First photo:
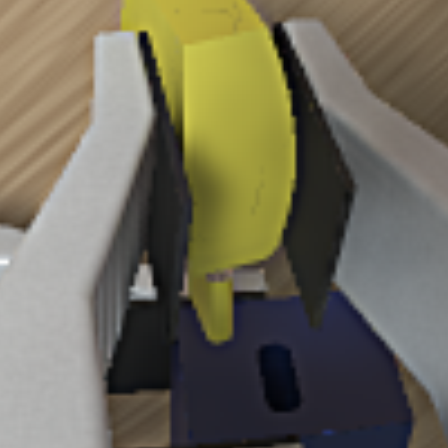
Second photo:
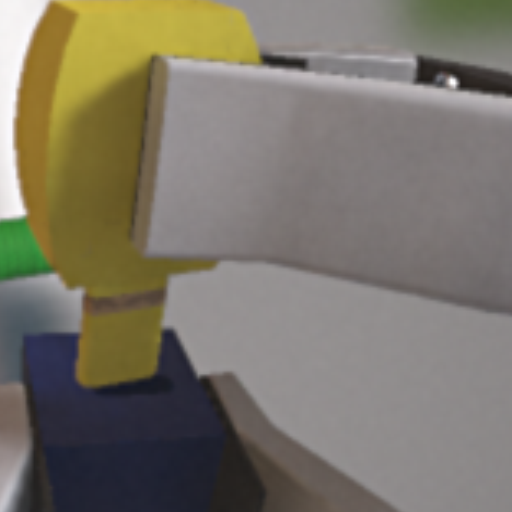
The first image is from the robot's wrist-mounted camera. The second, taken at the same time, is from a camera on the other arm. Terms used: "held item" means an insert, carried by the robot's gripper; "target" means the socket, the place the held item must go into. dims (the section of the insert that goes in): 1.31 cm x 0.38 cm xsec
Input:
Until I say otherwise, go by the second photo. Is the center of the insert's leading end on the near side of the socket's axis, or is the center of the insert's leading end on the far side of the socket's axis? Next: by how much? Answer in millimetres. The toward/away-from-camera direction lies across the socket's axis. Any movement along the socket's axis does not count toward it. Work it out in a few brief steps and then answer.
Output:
The second photo: leading end at (116, 375), socket at (134, 385)
The first photo: leading end at (210, 314), socket at (278, 377)
Let g be the gap along the axis, d the offset away from the second photo's camera, and s the offset to the right in the second photo
s ≈ -3.1 mm
In the second photo it looks 1.4 mm out along the axis: 0.82 g + 0.57 d + 0.01 s = 1.4
In the first photo it looks -11.8 mm across the axis (right is positive): 1.0 d - 0.02 s = -11.8
Solving: g = 10.0 mm, d = -11.9 mm
Answer: 11.9 mm to the near side

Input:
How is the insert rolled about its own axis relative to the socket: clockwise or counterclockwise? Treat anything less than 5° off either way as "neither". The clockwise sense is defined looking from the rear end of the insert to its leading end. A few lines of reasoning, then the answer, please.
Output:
Across its leading end, its midline runs from (79, 381) to (152, 368)
Matched to the socket, that would run from (77, 377) to (154, 373)
So it's rolled about 11° counterclockwise
Answer: counterclockwise

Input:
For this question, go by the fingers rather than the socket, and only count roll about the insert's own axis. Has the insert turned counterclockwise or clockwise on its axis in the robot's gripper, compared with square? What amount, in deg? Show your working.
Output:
Across its leading end, its midline runs from (79, 381) to (152, 368)
Square in the fingers, that would run from (78, 378) to (153, 371)
So it's rolled about 7° counterclockwise
Answer: 7° counterclockwise

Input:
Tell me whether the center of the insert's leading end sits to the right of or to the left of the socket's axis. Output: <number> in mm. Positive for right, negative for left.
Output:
-3.1

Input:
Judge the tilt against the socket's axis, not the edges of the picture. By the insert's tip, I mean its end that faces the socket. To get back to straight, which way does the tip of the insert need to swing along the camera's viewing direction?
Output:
Toward the camera
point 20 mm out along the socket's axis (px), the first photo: (289, 289)
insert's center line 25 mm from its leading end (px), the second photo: (131, 232)
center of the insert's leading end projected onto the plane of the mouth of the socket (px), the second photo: (110, 424)
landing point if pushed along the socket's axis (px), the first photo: (207, 355)
